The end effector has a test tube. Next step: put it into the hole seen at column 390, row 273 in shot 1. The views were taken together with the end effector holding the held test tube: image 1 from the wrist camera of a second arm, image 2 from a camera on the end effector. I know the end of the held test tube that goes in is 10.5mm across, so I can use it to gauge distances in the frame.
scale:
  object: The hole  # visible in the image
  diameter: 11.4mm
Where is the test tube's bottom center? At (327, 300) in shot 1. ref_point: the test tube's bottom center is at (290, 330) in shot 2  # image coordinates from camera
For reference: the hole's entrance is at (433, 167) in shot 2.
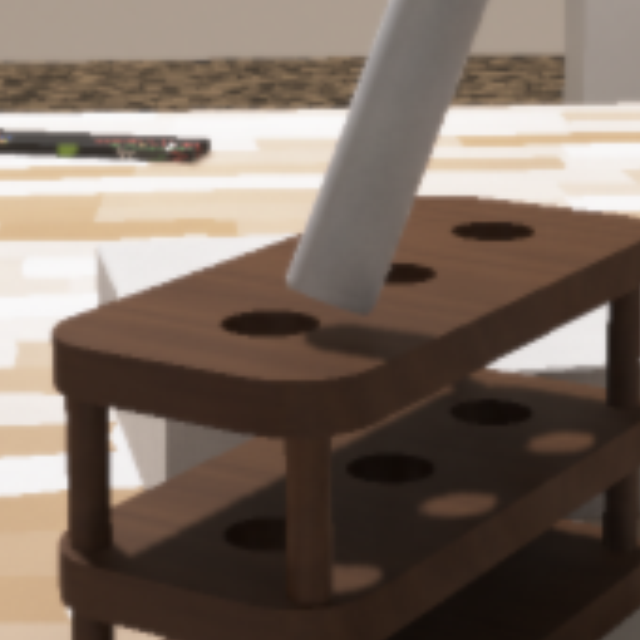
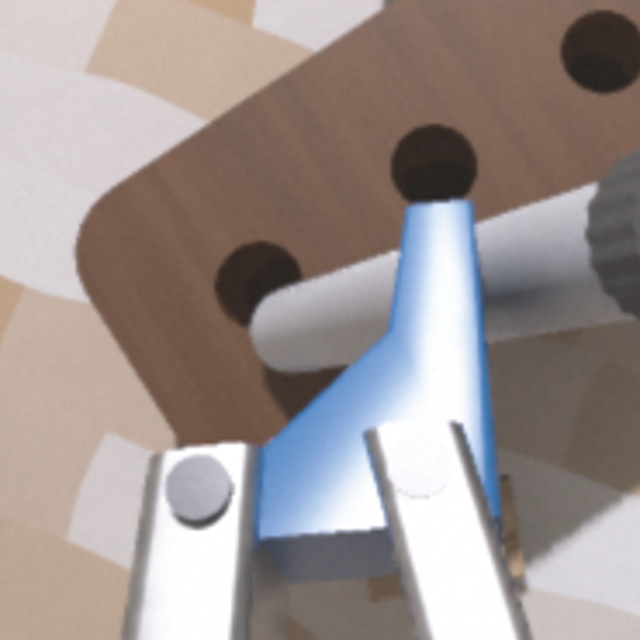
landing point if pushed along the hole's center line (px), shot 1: (327, 331)
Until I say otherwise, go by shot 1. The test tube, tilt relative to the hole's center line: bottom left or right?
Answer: left
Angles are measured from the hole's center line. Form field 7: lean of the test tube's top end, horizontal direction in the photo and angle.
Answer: Right, 21°
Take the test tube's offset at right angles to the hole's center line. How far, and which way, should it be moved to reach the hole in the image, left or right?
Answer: 7.5 mm right
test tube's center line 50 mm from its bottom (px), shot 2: (432, 295)
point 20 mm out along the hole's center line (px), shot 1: (390, 115)
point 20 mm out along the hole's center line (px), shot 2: (426, 142)
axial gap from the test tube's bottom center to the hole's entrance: 3.6 mm
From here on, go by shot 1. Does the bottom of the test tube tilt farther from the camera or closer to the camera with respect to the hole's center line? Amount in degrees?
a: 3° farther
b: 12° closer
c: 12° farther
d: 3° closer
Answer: b
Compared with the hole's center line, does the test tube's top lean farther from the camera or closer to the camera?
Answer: farther
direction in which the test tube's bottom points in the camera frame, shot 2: [-0.39, 0.22, 0.89]
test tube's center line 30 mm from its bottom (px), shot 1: (420, 50)
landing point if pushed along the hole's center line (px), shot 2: (293, 332)
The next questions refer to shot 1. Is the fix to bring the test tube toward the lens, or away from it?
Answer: Away from the lens, 26.7 mm.
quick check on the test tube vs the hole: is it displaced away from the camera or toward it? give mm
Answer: toward the camera, 26.7 mm
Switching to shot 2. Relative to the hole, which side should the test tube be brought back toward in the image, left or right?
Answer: Right
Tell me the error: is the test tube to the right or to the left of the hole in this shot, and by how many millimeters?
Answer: To the left, 17.7 millimeters
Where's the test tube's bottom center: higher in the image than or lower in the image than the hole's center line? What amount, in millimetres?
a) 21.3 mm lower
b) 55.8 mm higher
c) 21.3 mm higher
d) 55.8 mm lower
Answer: a
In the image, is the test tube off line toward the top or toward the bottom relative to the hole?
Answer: Toward the bottom
